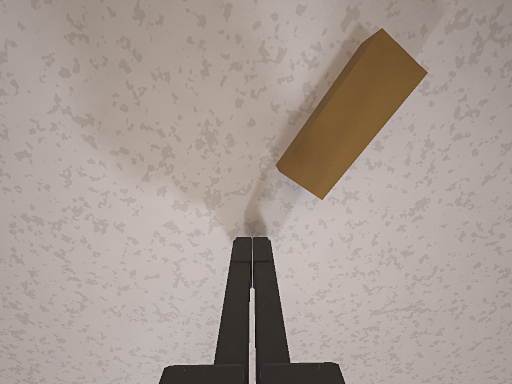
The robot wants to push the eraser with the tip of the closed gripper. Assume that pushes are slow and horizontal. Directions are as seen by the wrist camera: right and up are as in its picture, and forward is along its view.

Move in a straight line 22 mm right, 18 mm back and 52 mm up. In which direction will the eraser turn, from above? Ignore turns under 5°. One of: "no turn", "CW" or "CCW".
CW

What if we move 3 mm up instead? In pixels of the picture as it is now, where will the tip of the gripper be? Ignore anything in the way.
(251, 244)

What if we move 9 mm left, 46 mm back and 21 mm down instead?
(217, 369)

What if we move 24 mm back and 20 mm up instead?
(250, 218)

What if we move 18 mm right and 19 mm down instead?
(286, 286)
